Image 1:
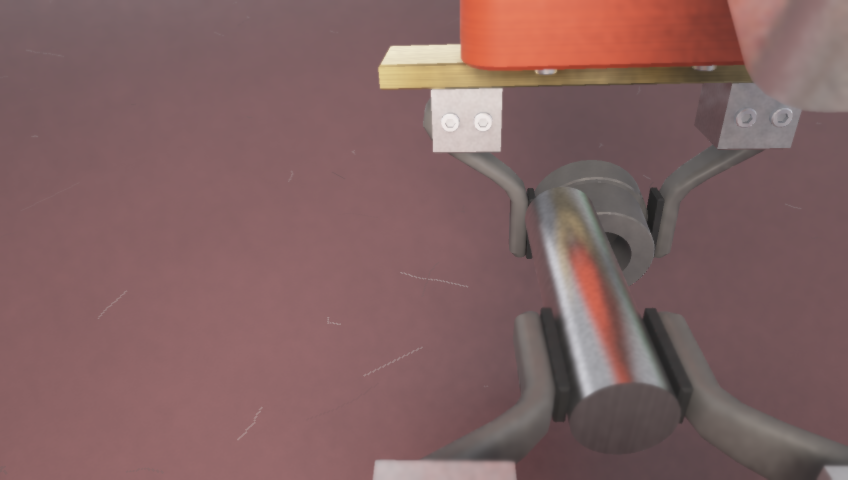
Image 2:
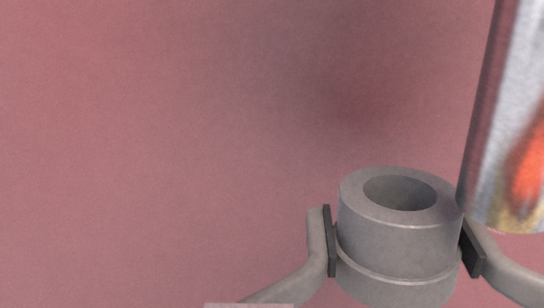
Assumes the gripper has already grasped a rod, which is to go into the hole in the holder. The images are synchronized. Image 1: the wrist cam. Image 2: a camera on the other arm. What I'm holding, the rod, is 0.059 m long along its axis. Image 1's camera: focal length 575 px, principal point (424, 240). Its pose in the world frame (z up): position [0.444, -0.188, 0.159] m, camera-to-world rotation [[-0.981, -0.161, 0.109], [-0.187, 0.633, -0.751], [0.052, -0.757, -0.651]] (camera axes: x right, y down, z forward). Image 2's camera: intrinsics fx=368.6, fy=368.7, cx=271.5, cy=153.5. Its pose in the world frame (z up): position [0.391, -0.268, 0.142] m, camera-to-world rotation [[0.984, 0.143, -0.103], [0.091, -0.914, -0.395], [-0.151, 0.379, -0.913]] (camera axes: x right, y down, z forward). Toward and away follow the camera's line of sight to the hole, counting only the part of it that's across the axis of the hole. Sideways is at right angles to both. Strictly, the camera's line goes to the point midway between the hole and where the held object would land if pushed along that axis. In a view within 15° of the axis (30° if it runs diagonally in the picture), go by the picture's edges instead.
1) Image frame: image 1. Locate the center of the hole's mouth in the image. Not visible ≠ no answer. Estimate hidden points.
(597, 257)
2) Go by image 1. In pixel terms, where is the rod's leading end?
(559, 217)
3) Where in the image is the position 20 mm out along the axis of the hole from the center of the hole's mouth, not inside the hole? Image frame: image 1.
(611, 311)
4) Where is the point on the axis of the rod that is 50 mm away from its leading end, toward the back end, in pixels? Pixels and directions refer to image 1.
(609, 374)
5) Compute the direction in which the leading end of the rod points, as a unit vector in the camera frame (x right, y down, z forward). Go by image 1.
[0.03, -0.55, 0.84]
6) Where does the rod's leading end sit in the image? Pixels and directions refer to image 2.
(502, 204)
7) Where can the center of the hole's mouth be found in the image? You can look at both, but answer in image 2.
(399, 191)
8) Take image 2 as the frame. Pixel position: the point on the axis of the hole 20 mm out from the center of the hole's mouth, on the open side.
(409, 113)
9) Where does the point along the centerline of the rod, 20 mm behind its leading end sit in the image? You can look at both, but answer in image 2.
(532, 103)
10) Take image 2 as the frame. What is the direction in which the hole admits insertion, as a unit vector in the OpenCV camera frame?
[0.03, 0.91, 0.41]
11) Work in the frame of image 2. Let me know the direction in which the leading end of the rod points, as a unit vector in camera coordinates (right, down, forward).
[0.07, 0.87, 0.49]
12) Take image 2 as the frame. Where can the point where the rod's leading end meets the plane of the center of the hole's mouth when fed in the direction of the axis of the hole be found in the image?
(492, 242)
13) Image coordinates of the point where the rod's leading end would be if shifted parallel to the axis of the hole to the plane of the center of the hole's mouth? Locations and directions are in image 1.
(555, 196)
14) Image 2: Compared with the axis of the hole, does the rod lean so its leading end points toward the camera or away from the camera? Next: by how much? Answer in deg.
Away, 5°
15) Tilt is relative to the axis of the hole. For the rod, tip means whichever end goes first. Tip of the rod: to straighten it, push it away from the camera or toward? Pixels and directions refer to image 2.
Toward
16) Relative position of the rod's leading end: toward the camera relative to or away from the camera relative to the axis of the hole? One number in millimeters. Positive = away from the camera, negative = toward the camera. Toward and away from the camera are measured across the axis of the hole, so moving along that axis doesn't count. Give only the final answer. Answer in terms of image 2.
-12
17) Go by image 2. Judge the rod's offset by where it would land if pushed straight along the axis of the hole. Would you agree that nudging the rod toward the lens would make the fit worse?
Yes
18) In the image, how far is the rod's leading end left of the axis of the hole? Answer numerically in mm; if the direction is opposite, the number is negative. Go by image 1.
+7
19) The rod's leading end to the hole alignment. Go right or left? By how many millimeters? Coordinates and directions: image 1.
Right, 7 mm
